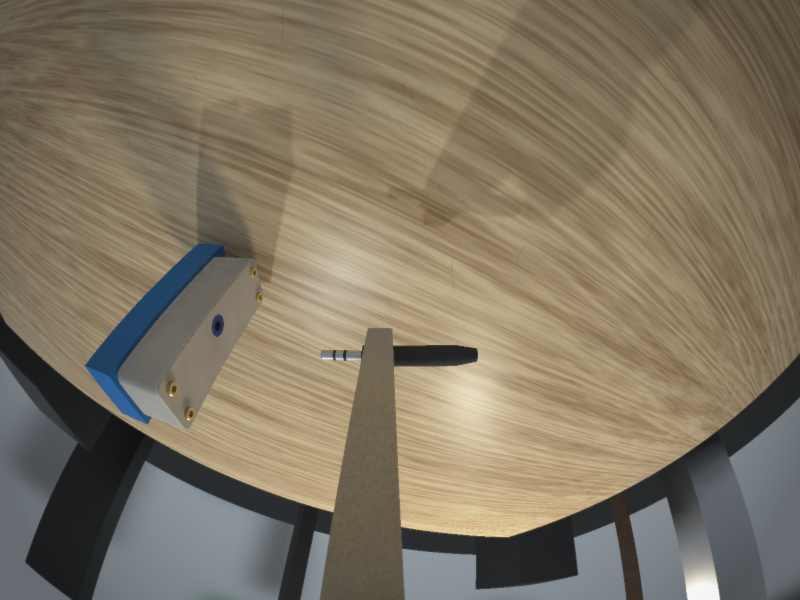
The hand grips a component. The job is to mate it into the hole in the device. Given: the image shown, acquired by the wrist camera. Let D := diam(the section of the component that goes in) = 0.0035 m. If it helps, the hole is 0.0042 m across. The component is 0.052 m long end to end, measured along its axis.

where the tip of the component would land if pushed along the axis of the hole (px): x=210, y=337
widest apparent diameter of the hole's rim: 11 px
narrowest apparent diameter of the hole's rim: 6 px

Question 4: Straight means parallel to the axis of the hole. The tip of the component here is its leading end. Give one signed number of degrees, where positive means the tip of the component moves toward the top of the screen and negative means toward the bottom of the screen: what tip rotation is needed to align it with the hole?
6

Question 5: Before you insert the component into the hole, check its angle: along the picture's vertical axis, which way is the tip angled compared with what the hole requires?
Down
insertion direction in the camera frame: [-1.00, -0.09, 0.03]

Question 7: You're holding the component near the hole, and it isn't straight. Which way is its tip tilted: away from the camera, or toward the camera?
toward

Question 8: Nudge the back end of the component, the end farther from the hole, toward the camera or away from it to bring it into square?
Toward the camera
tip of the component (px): x=321, y=354
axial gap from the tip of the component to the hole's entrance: 45 mm

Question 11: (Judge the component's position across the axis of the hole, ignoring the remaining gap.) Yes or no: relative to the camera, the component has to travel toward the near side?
No

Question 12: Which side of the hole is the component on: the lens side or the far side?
the lens side

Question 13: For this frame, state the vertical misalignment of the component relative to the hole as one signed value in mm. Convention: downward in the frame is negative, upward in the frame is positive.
-5 mm

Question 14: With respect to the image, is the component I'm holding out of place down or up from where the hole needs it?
down
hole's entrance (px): x=217, y=325
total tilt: 6°
